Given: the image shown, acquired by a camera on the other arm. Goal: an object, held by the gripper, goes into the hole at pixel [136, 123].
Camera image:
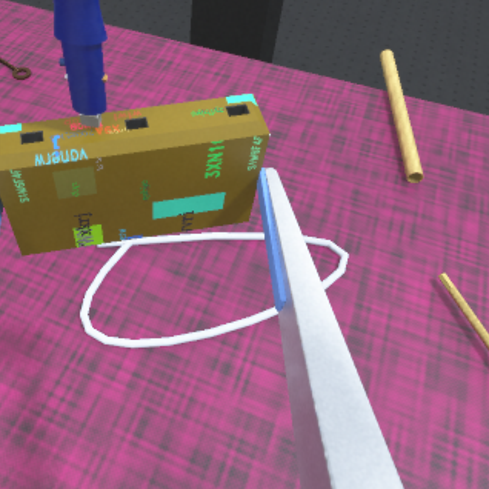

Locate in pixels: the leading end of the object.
[91, 122]
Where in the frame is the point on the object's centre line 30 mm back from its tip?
[76, 2]
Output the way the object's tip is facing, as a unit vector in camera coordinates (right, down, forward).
[0.02, 0.62, 0.78]
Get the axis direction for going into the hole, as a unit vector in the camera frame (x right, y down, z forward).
[0.01, 0.60, 0.80]
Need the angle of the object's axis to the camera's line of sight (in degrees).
47 degrees
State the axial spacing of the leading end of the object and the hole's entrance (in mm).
1.5 mm
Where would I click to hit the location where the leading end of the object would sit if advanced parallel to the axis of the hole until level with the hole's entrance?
[92, 127]
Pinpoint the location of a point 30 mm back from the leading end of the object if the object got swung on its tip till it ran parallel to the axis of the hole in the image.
[76, 5]
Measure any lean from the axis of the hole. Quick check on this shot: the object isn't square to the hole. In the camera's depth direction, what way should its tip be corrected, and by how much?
Away from the camera, 2°
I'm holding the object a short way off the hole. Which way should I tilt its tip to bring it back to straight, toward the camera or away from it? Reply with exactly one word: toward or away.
away
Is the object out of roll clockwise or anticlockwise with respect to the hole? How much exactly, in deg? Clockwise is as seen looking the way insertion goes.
Unclear from this view: somewhere between 40 degrees clockwise and 12 degrees clockwise. A closer look or another angle would help.
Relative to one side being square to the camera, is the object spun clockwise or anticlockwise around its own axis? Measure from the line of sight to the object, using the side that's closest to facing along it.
Clockwise
